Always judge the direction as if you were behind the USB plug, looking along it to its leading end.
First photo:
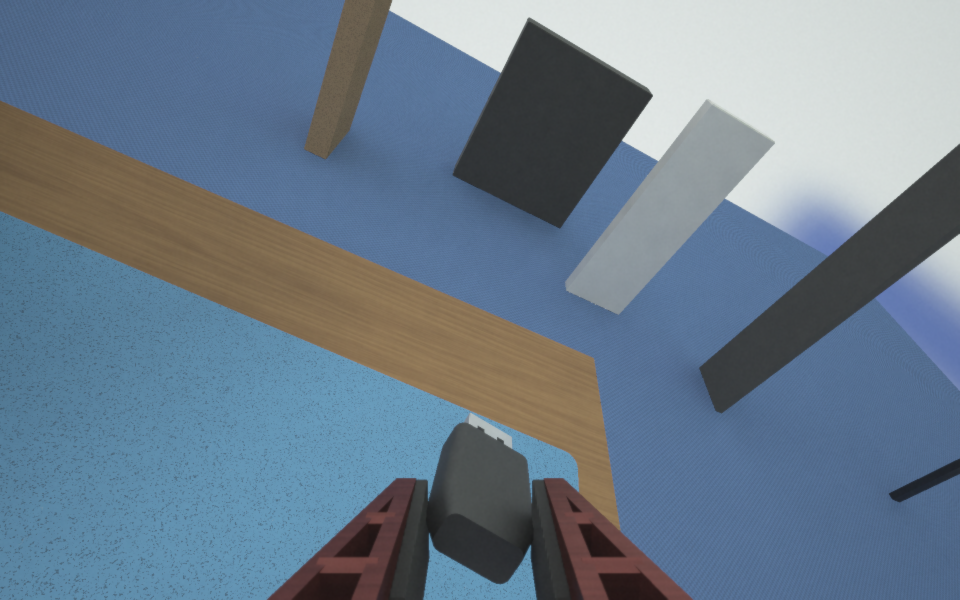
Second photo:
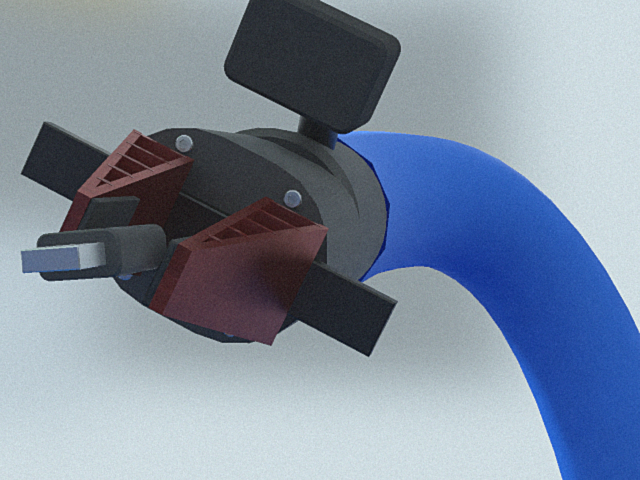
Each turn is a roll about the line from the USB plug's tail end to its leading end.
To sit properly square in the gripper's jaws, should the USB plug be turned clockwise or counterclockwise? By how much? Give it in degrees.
Counterclockwise, 31.0 degrees

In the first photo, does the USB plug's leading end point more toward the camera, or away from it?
Away
